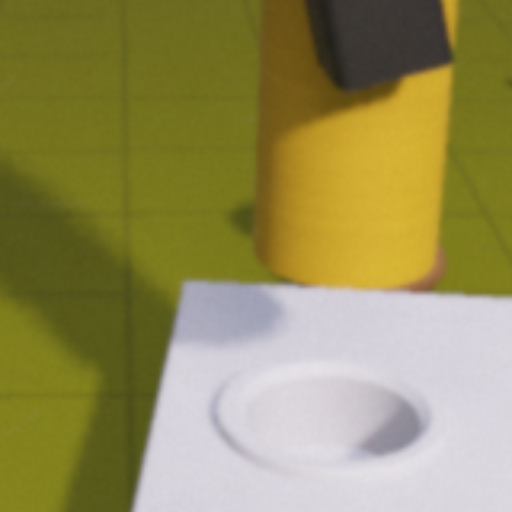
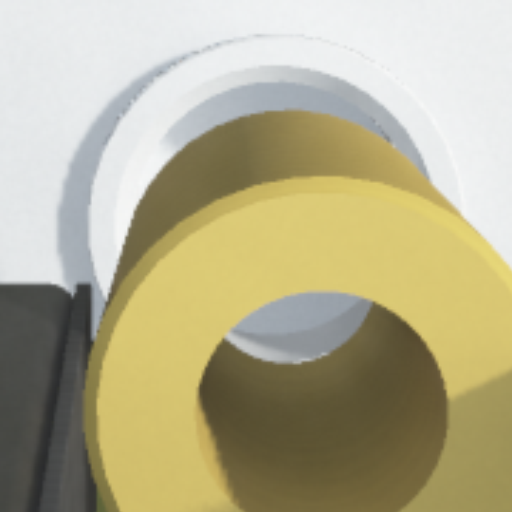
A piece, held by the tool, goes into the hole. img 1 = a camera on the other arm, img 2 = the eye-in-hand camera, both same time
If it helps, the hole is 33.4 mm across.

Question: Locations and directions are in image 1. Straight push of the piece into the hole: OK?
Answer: Yes. It's lined up and straight, so guide it straight in.
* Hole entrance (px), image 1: (334, 408)
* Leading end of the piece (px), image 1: (344, 250)
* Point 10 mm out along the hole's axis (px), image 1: (337, 362)
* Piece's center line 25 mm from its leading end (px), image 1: (352, 119)
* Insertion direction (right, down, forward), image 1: [-0.01, 0.88, 0.48]
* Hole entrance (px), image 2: (275, 226)
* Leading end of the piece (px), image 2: (288, 276)
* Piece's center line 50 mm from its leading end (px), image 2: (317, 399)
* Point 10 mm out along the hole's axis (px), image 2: (279, 239)
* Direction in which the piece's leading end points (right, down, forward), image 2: [0.00, -0.13, 0.99]
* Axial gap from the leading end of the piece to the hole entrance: 32.7 mm
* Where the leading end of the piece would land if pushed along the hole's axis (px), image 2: (276, 226)
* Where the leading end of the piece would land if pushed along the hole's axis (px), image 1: (333, 408)
